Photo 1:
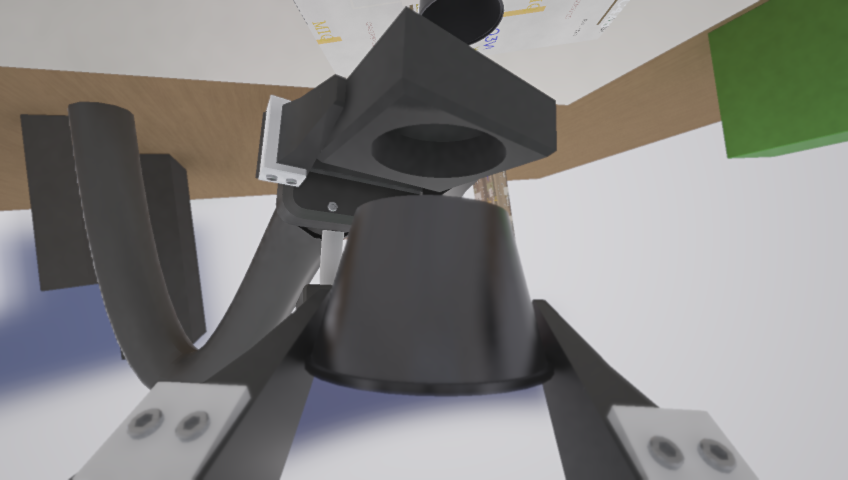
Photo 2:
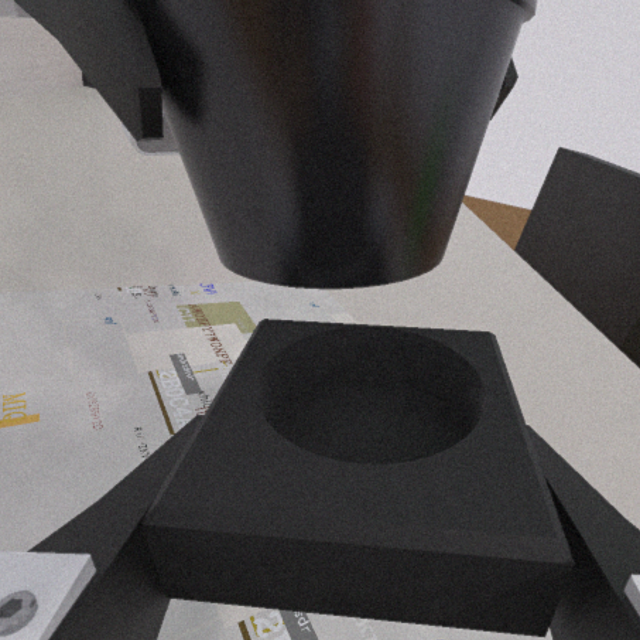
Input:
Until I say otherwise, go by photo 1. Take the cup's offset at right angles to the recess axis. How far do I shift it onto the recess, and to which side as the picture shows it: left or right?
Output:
1 mm to the right
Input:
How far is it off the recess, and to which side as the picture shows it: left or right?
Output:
1 mm to the left
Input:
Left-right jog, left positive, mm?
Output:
-1 mm
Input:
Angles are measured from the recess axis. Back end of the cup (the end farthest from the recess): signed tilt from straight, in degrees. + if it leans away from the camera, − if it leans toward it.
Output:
-2°
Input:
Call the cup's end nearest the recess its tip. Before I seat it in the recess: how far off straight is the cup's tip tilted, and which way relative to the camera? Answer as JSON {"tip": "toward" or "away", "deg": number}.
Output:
{"tip": "away", "deg": 2}
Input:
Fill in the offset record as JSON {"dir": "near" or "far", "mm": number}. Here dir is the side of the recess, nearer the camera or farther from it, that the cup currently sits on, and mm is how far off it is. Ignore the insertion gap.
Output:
{"dir": "near", "mm": 15}
